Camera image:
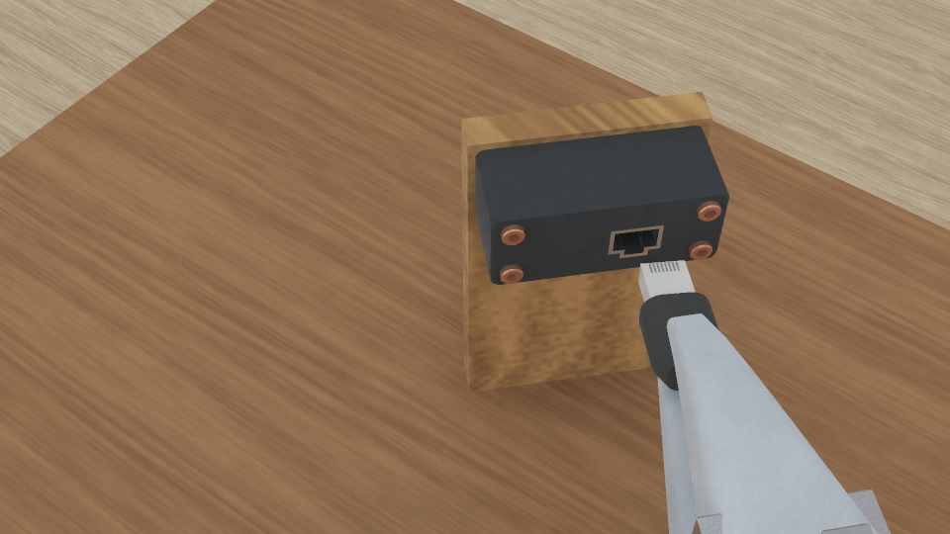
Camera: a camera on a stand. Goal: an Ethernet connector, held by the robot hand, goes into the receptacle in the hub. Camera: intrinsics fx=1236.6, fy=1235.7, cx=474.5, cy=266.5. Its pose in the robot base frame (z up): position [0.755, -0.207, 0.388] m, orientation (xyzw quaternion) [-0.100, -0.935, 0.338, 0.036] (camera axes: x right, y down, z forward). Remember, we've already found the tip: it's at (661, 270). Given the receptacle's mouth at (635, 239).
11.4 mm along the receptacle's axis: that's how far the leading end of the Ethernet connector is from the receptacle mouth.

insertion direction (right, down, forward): [-0.16, -0.76, 0.63]
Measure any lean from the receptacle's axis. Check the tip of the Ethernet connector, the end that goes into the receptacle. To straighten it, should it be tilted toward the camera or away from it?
Toward the camera
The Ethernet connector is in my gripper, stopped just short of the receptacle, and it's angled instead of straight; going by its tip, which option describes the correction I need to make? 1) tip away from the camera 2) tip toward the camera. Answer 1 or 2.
2
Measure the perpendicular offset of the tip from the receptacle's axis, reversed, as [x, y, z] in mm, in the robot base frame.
[3.9, -0.2, 0.0]
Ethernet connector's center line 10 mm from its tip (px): (669, 297)
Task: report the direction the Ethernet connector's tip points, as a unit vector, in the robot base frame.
[-0.11, -0.98, -0.14]
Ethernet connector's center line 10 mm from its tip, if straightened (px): (671, 300)
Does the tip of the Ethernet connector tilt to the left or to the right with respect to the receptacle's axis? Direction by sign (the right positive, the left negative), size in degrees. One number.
1.0
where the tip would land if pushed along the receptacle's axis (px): (650, 238)
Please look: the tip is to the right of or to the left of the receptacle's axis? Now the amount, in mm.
4 mm right
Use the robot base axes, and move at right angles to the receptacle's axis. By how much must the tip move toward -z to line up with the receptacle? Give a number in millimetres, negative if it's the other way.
0
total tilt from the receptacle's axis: 8.8°
